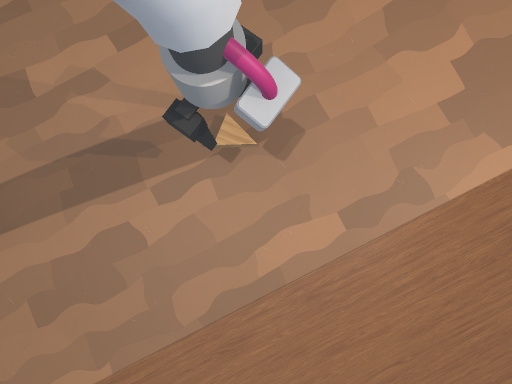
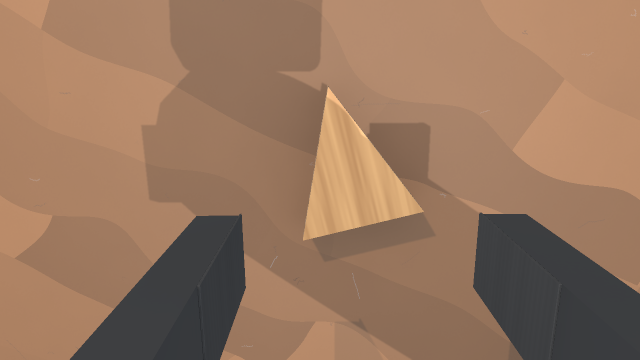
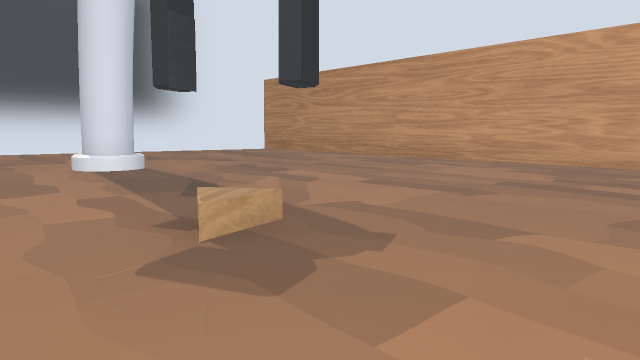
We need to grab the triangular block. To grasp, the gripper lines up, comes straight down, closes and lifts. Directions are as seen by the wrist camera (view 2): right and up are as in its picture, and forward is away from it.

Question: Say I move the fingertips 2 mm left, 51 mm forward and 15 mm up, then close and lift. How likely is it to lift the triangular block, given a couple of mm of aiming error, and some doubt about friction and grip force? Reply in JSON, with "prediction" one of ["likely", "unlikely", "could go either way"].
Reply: {"prediction": "unlikely"}

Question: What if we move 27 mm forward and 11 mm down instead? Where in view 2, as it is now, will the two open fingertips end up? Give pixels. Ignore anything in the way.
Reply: (257, 271) and (447, 270)

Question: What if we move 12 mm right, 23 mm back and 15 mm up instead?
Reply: (275, 205) and (559, 204)

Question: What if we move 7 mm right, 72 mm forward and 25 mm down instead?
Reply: (286, 279) and (433, 279)

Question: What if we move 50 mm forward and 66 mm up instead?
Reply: (265, 67) and (431, 65)
